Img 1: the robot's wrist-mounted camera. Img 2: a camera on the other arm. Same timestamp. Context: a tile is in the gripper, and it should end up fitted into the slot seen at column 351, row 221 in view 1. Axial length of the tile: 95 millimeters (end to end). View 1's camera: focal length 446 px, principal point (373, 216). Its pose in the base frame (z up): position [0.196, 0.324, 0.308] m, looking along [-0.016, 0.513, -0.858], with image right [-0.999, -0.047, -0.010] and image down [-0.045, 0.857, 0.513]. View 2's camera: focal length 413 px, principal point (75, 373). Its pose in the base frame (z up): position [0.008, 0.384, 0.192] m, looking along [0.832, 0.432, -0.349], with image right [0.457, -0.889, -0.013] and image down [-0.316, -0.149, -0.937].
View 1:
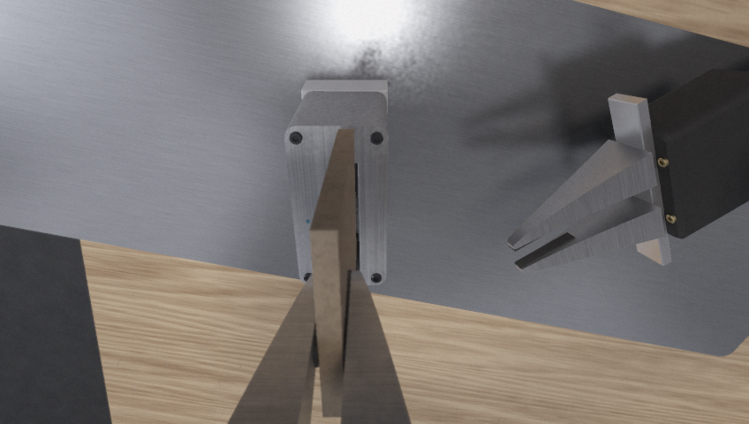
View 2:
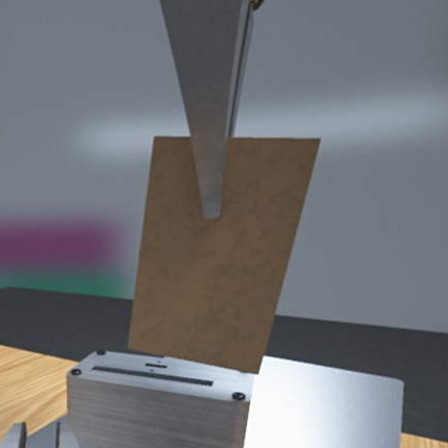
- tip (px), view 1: (347, 196)
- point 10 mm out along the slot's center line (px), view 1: (350, 232)
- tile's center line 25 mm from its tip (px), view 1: (344, 219)
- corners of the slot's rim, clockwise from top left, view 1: (342, 163), (357, 163), (359, 271), (346, 271)
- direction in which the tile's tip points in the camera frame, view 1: [0.00, -0.43, 0.90]
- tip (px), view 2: (190, 359)
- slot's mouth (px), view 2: (148, 374)
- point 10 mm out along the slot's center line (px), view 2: (149, 356)
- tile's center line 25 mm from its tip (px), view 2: (200, 309)
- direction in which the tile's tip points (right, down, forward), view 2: [-0.07, 0.92, 0.39]
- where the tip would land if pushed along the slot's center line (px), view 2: (188, 380)
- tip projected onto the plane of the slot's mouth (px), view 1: (349, 185)
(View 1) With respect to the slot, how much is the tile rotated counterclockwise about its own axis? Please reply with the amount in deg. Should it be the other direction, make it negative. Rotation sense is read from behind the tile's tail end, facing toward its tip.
0.0
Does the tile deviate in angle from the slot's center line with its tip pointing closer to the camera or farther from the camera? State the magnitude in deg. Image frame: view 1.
5.3° farther
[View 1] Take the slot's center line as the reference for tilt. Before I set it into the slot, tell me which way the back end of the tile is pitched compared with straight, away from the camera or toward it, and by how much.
Toward the camera by 5.3°
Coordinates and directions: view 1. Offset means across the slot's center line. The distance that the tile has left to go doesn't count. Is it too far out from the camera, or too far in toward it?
Too far in toward the camera, 20.1 mm.
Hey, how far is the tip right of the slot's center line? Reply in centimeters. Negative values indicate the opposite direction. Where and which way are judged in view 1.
-0.32
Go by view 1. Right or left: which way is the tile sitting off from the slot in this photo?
left
